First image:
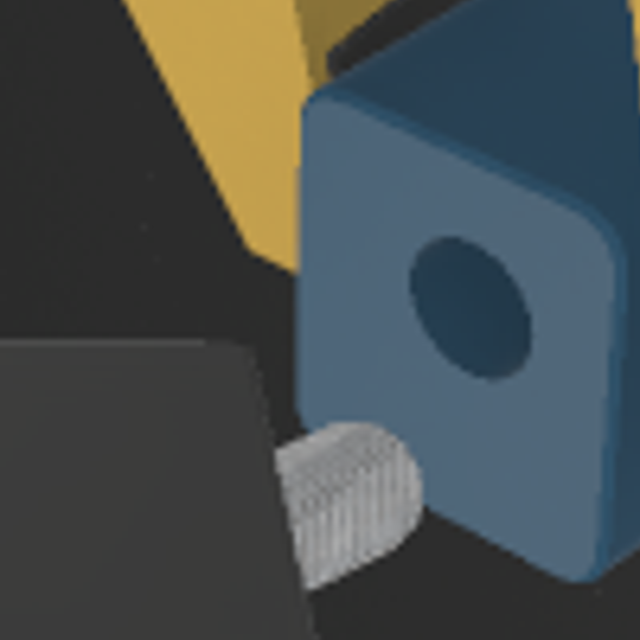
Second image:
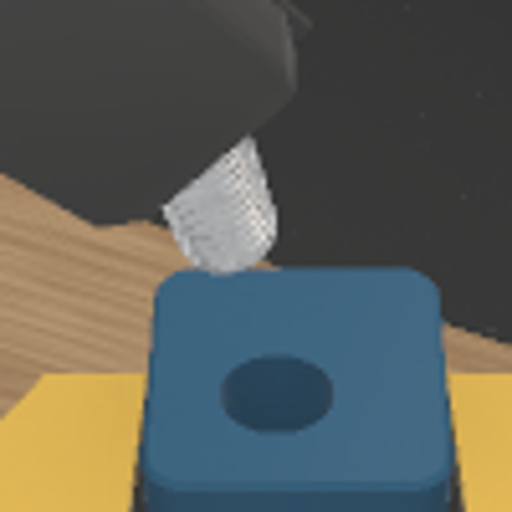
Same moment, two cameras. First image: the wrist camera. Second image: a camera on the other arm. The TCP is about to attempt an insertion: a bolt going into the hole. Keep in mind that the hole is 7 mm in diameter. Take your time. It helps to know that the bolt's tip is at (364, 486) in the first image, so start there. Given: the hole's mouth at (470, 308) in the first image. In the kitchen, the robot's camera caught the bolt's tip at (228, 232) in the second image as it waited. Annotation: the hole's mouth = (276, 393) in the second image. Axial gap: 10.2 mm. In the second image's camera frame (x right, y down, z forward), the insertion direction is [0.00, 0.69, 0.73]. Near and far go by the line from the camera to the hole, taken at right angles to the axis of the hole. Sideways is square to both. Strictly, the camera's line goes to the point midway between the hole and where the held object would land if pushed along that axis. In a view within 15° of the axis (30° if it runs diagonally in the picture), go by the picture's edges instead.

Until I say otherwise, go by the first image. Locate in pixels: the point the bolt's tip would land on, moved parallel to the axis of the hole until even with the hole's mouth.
(516, 381)

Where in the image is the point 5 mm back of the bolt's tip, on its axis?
(307, 513)

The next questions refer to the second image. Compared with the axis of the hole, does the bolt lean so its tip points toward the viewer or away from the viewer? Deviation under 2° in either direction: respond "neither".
Away

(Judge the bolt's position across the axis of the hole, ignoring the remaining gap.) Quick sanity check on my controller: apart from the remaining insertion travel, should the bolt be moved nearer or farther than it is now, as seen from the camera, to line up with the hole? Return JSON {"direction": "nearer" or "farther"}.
{"direction": "nearer"}

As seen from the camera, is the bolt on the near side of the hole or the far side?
far

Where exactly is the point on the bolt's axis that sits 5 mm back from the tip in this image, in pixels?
(209, 183)

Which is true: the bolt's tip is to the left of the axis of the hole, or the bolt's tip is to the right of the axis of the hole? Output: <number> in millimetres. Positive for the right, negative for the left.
-3

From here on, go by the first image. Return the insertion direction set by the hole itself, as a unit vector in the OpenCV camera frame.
[0.72, -0.45, 0.54]

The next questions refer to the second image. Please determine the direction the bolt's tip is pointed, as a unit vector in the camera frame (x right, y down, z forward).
[0.17, 0.40, 0.90]

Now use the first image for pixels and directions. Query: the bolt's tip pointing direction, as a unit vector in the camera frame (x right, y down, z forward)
[0.56, -0.23, 0.80]

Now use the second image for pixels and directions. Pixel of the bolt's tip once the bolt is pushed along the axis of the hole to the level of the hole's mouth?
(232, 364)

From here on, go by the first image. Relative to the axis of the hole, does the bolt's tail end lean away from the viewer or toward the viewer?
Toward

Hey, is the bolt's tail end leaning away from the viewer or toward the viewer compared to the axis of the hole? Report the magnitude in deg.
21° toward
